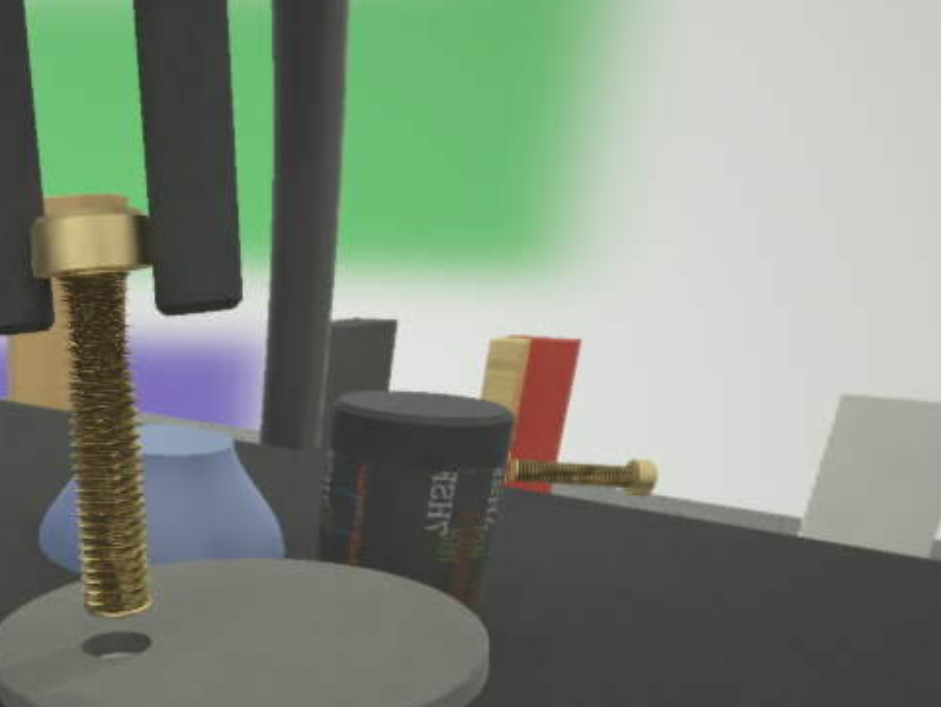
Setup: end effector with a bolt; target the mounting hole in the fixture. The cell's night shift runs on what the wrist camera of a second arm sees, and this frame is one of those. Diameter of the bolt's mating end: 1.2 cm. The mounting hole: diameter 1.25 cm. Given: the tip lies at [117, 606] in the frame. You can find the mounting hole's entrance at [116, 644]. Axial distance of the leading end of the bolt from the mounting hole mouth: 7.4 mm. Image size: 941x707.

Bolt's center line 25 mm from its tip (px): [107, 463]
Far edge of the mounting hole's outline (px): [115, 631]
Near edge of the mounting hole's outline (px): [117, 657]
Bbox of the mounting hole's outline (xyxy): [81, 631, 151, 657]
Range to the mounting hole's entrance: 13.8 cm
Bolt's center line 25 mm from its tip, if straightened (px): [105, 463]
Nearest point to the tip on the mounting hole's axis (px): [113, 603]
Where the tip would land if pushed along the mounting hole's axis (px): [121, 647]
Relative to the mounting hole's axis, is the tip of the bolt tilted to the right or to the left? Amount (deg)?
Left, 1°
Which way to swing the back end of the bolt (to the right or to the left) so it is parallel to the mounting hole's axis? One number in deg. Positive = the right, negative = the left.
-1
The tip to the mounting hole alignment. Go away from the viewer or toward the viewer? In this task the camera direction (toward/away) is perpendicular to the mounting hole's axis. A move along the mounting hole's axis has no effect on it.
Away
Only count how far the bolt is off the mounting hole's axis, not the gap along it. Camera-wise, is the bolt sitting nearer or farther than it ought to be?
nearer
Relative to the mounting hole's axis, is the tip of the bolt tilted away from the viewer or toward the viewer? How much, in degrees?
Away, 2°
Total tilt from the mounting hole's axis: 2°
